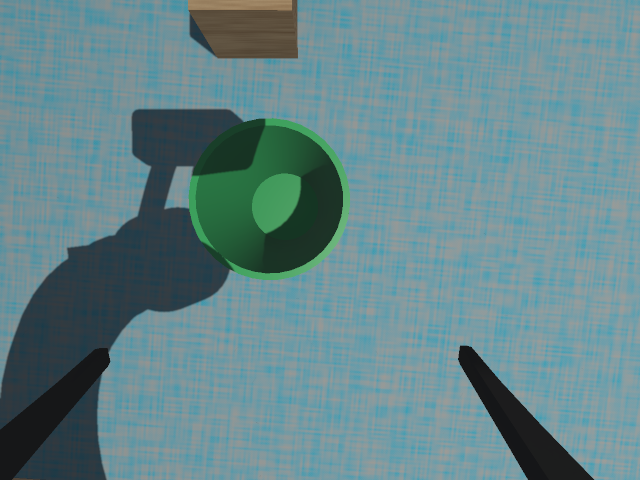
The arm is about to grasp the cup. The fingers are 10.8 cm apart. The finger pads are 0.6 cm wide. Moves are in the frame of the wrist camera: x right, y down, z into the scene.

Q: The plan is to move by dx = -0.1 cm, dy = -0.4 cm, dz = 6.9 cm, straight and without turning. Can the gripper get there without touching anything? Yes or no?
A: Yes
